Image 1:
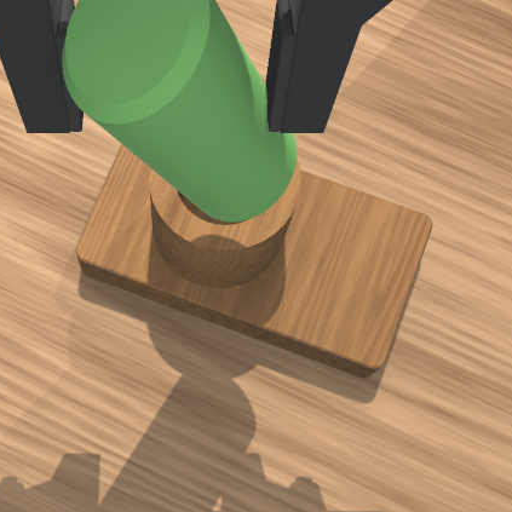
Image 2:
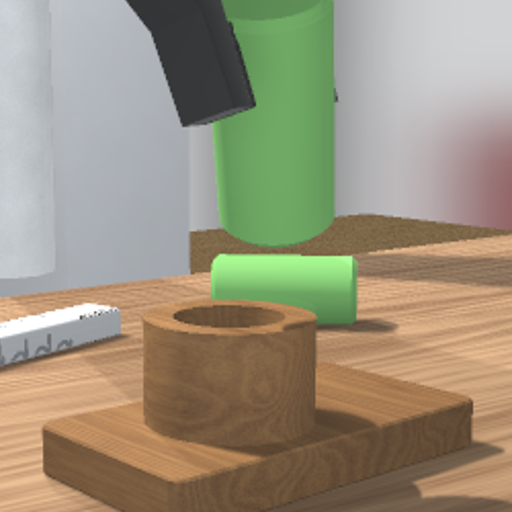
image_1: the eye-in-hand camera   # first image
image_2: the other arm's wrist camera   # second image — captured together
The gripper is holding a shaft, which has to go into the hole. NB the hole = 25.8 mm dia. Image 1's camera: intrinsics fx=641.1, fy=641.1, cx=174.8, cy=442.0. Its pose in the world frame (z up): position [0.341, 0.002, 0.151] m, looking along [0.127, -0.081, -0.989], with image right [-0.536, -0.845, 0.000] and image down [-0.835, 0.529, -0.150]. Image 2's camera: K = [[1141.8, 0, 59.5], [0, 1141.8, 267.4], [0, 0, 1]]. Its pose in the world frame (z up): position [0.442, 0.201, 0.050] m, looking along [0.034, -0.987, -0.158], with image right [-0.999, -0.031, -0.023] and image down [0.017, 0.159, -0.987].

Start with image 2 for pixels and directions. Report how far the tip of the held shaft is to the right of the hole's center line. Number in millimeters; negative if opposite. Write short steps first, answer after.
Tip at (276, 220), hole at (228, 316)
Gap along the axis ≈ 22.4 mm
Pushed straight in, it lands at (276, 318)
Its miss has a component of 47.5 px right
Scale that way ≈ 4.44 px/mm
Offset = 47.5 / 4.44 = 10.7 mm
Answer: 10.7
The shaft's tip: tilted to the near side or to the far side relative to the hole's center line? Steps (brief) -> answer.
If it were straight, the shaft would be seen about 83° from end-on
It's seen about 57° from end-on
Its top leans 83 - 57 = 26° to the near side, so its tip points to the far side
Answer: far side
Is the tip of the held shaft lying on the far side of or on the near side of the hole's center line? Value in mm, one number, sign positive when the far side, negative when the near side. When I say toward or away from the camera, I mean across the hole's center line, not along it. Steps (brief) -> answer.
Image 2: tip at (276, 220), hole at (228, 316)
Image 1: tip at (242, 167), hole at (224, 178)
Let g be the gap along the axis, d the offset away from image 2's camera, and s the offset to the right in image 2
s ≈ 10.7 mm
In image 2 it looks 21.4 mm out along the axis: 0.98 g + 0.2 d = 21.4
In image 1 it looks 3.6 mm across the axis (right is positive): 0.84 d + 0.54 s = 3.6
Solving: g = 22.4 mm, d = -2.6 mm
Answer: -2.6
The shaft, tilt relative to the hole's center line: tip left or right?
right
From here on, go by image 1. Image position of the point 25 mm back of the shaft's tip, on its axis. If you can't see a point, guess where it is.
(198, 115)
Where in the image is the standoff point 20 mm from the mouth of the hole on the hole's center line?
(231, 129)
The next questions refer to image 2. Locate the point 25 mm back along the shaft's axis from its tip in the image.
(272, 121)
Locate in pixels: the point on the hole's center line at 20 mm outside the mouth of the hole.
(228, 229)
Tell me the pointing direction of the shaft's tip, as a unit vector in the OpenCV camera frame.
[0.14, 0.81, 0.57]
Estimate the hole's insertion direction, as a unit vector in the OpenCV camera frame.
[0.02, 0.99, 0.16]
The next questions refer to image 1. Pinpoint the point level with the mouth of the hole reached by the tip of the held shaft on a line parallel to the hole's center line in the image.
(233, 217)
